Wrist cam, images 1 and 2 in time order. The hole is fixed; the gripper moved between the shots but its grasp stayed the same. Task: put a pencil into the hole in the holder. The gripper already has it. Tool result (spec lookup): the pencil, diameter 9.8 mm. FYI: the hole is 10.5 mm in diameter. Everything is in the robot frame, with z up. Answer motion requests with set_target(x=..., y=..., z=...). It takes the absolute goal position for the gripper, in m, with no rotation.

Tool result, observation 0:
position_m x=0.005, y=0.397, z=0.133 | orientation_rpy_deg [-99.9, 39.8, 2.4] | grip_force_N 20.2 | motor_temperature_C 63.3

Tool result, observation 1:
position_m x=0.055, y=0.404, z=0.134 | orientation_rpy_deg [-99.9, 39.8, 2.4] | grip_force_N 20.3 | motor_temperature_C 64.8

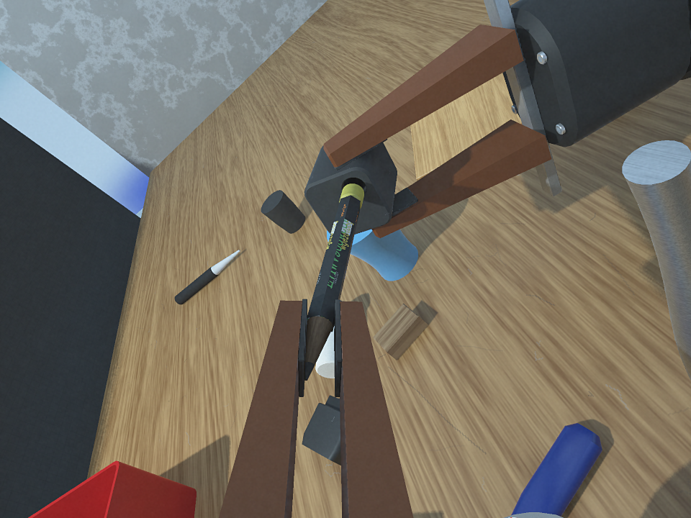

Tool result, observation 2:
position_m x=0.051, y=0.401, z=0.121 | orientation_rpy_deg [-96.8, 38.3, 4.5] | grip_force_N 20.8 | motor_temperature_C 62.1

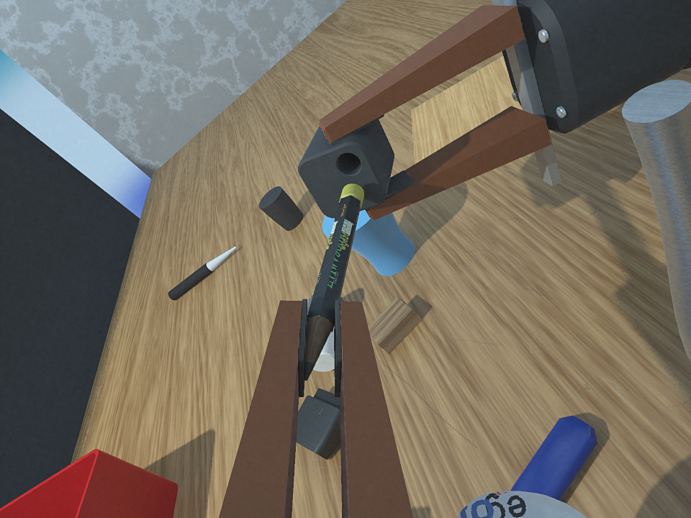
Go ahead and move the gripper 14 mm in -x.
set_target(x=0.037, y=0.401, z=0.121)

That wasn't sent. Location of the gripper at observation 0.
x=0.005, y=0.397, z=0.133

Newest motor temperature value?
62.1 C

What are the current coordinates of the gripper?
x=0.051, y=0.401, z=0.121
